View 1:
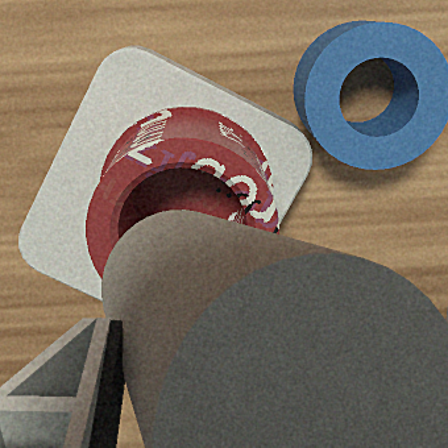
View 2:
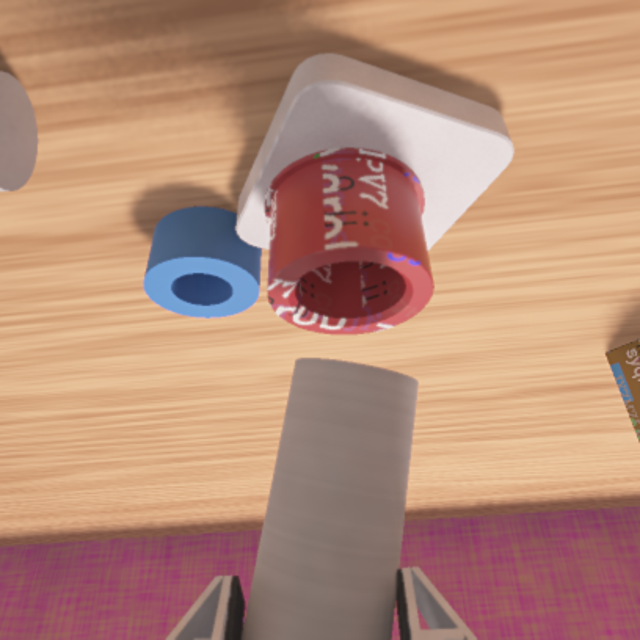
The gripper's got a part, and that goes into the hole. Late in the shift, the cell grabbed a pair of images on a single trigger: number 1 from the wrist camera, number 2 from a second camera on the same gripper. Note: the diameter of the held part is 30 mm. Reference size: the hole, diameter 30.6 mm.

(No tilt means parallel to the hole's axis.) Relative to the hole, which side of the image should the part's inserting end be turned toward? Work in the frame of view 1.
Right

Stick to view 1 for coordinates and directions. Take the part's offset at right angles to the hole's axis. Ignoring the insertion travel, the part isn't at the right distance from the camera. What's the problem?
It's too far from the camera.

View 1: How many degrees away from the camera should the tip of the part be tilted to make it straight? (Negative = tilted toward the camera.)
-17°
